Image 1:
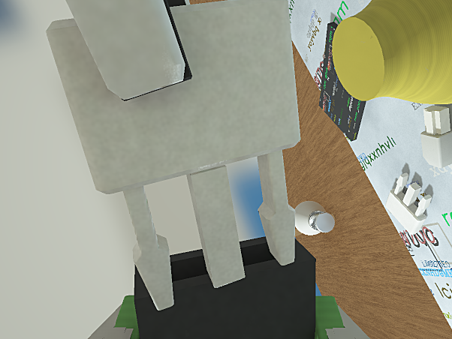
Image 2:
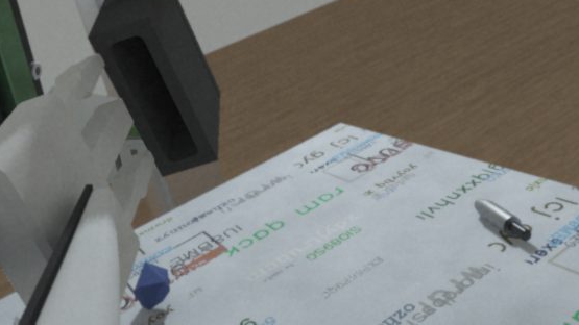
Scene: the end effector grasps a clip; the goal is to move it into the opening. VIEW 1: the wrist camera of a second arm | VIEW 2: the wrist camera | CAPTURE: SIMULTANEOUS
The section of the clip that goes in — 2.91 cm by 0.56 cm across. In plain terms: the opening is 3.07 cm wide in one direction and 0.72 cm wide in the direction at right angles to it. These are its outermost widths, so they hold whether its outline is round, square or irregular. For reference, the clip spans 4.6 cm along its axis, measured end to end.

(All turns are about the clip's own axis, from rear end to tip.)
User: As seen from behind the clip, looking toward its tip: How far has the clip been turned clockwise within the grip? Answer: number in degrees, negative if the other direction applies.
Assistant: -23
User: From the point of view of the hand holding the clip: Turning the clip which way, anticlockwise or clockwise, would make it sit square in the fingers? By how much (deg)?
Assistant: Clockwise, 23°
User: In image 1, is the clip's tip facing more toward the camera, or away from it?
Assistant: Away
